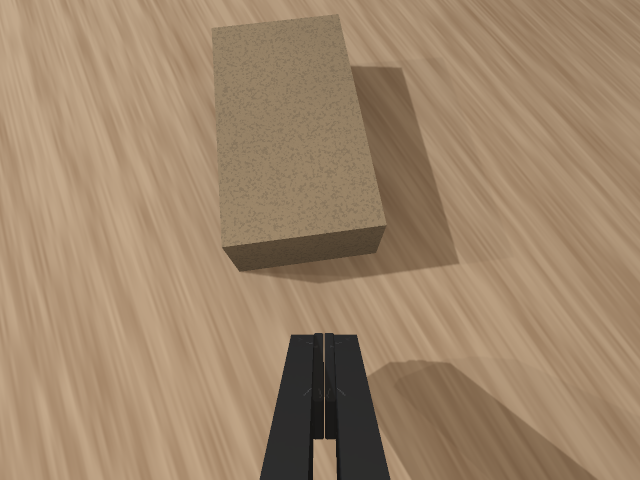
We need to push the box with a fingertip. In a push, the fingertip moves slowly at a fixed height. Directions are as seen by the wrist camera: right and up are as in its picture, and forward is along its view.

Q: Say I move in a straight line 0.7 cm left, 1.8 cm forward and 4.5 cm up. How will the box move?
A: It slides along with almost no turn.

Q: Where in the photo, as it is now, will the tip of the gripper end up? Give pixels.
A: (301, 190)

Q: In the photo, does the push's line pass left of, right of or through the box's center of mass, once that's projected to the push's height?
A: Through it
